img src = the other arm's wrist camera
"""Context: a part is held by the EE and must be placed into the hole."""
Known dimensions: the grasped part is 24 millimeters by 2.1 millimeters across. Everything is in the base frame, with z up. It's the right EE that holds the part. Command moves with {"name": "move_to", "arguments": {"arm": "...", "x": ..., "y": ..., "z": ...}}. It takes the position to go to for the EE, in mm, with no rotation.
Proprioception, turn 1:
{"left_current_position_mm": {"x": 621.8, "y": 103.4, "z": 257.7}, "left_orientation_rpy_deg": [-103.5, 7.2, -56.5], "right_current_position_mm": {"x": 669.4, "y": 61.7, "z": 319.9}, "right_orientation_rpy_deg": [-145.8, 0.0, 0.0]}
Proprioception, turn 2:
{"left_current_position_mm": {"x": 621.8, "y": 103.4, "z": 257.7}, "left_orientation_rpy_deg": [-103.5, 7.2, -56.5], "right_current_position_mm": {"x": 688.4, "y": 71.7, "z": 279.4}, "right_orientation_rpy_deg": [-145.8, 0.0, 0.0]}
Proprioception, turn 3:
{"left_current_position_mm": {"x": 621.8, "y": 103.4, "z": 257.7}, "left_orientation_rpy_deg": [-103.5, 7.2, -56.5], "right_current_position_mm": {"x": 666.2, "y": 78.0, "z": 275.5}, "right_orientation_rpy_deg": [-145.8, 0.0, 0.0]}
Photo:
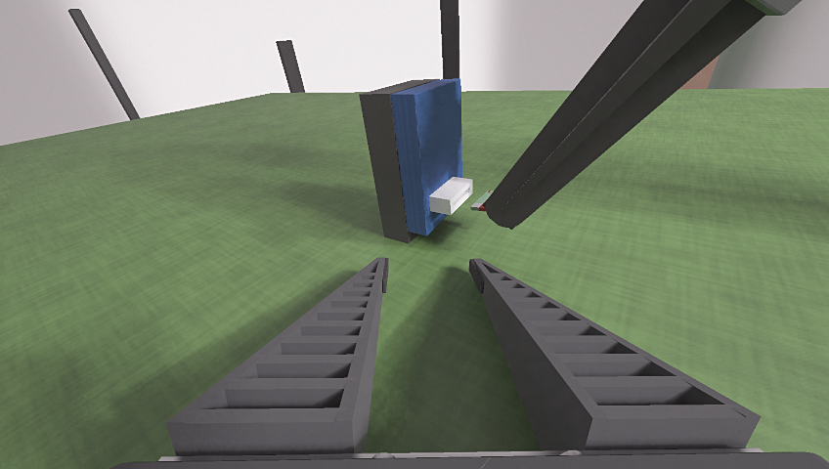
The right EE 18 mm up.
{"name": "move_to", "arguments": {"arm": "right", "x": 666.2, "y": 78.0, "z": 293.5}}
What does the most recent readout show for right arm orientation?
[-145.8, 0.0, 0.0]
